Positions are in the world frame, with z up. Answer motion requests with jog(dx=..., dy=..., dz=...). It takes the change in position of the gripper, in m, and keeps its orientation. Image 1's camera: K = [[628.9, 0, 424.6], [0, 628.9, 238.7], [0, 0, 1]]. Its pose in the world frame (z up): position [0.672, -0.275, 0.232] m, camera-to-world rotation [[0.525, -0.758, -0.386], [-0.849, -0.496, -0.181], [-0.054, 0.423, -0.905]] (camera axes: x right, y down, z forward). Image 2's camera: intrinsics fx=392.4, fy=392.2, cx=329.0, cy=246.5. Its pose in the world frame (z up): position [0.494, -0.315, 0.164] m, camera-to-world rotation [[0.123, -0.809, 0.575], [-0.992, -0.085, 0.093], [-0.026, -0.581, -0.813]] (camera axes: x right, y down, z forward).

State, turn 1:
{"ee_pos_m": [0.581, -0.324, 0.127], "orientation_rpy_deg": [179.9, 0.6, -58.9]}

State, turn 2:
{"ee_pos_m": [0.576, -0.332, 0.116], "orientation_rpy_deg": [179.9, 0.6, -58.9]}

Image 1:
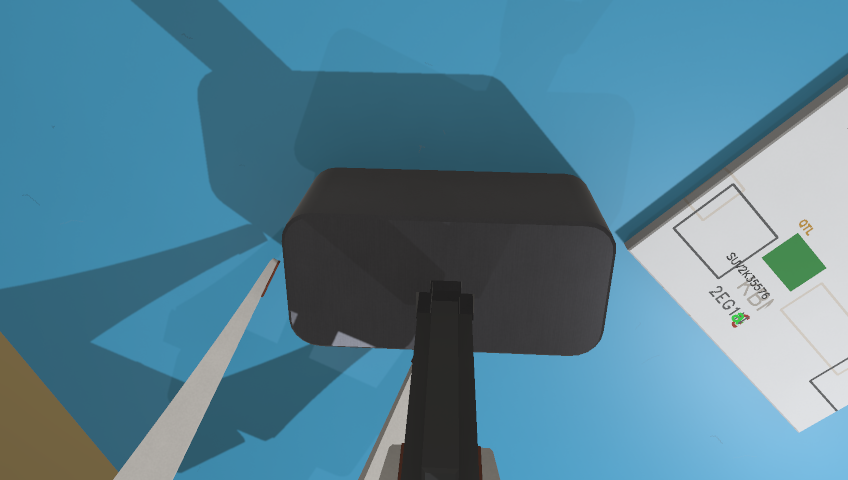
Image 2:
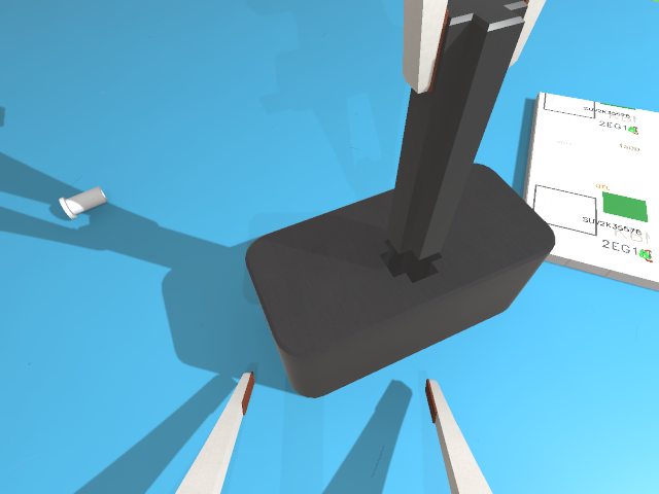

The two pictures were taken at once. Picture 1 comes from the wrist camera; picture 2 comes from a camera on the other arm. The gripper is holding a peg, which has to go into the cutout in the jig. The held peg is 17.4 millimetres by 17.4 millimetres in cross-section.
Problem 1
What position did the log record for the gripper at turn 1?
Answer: [0.581, -0.324, 0.127]
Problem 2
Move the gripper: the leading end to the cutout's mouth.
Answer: jog(dx=0.000, dy=0.000, dz=-0.011)
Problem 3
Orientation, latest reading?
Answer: [179.9, 0.6, -58.9]
